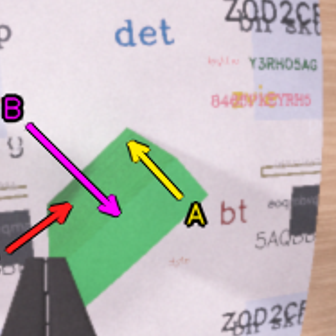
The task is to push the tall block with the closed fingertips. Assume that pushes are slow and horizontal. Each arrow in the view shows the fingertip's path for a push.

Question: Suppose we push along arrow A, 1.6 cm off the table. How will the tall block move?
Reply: It slides, and turns counterclockwise by about 15° (seen from above).
